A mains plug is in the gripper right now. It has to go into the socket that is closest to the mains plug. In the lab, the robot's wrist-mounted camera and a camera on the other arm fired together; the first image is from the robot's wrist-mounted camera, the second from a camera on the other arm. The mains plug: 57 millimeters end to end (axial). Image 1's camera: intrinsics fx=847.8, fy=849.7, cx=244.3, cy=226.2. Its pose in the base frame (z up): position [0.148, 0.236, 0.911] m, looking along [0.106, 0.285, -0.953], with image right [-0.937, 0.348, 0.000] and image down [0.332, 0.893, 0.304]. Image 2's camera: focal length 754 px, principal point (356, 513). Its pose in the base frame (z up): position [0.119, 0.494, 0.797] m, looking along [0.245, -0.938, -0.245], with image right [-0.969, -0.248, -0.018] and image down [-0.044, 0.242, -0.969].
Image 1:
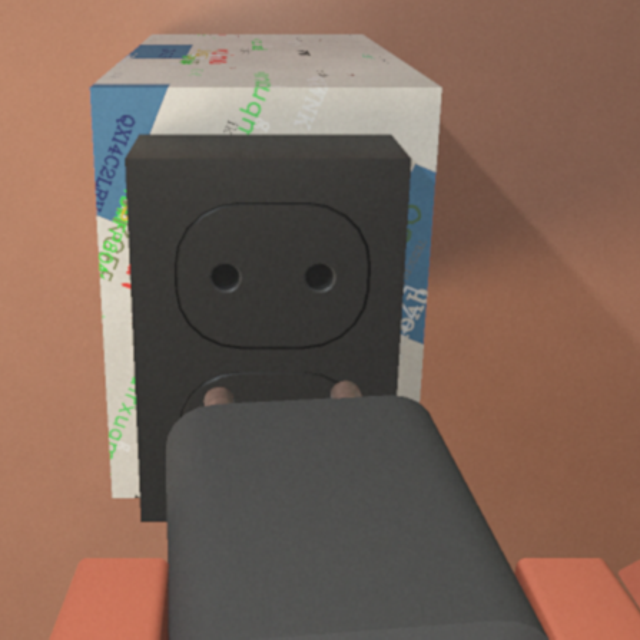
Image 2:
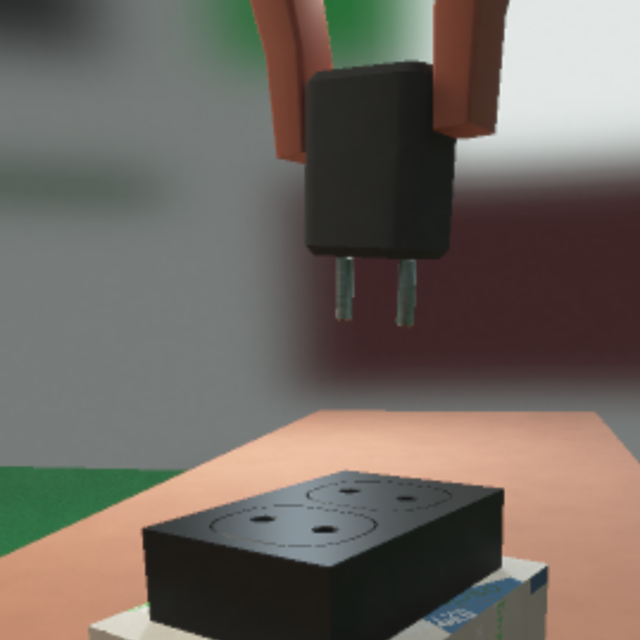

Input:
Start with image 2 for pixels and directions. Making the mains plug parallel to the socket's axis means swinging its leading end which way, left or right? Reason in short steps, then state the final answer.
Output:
Leading end at (373, 322)
50 mm back along its center line: (381, 106)
If it were straight, that would be at (371, 111)
The difference has a component of 9.9 px right
At about 4.16 px/mm, that's 9.9 / 4.16 = 2.4 mm
Its tail end leans asin(2.4 / 50) = 3° that way, so its leading end points left
Final answer: right

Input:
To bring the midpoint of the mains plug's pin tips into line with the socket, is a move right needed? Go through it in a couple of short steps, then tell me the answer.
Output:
Leading end at (373, 322), socket at (377, 494)
Gap along the axis ≈ 45.9 mm
Pushed straight in, it lands at (375, 495)
Its miss has a component of 2.2 px left
Scale that way ≈ 3.63 px/mm
Offset = 2.2 / 3.63 = 0.6 mm
Final answer: yes

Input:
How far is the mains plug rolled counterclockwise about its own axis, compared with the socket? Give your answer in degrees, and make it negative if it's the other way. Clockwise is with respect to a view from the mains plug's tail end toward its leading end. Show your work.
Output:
Across its leading end, its midline runs from (337, 319) to (412, 326)
Matched to the socket, that would run from (337, 319) to (412, 326)
So it's rolled about 0°
Final answer: 0

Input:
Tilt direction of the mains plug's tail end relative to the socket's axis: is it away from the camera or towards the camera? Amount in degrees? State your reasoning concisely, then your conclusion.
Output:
If it were straight, the mains plug would be seen about 90° from end-on
It's seen about 84° from end-on
Its tail end leans 90 - 84 = 6° towards the camera, so its leading end points away from the camera
Final answer: towards, 6°

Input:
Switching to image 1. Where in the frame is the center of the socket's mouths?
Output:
(272, 277)

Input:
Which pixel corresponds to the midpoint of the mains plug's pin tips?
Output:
(281, 394)

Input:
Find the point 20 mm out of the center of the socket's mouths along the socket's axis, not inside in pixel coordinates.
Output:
(276, 318)

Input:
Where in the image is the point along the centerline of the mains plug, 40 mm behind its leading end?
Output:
(333, 599)

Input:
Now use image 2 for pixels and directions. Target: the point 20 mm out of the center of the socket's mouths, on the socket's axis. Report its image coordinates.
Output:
(377, 422)

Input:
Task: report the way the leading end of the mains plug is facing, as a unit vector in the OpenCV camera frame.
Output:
[-0.03, 0.94, 0.34]

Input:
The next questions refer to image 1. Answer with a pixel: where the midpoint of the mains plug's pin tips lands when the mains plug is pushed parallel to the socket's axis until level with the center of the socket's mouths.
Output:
(272, 282)
